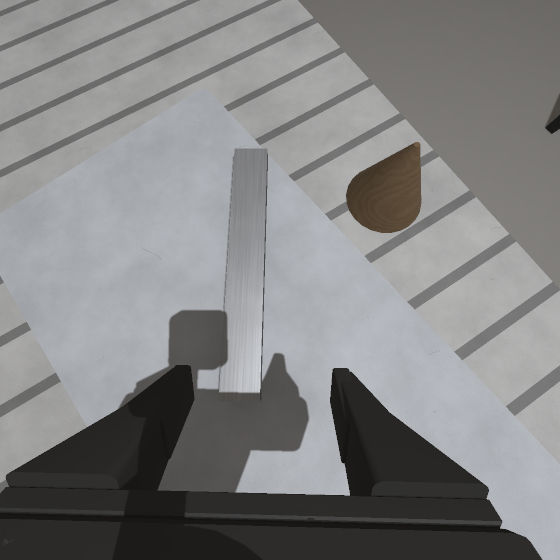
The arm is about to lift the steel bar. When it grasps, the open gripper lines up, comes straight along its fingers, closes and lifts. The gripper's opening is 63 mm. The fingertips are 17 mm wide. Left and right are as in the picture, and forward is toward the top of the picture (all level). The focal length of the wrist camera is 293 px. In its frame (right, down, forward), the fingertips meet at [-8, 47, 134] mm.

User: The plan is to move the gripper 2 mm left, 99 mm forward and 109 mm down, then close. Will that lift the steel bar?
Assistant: No.

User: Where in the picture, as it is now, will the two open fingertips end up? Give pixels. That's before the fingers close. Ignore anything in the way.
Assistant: [235, 257] and [305, 258]

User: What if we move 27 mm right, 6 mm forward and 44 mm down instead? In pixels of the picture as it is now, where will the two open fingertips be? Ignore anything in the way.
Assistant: [260, 367] and [364, 368]

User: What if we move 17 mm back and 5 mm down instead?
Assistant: [193, 420] and [330, 423]
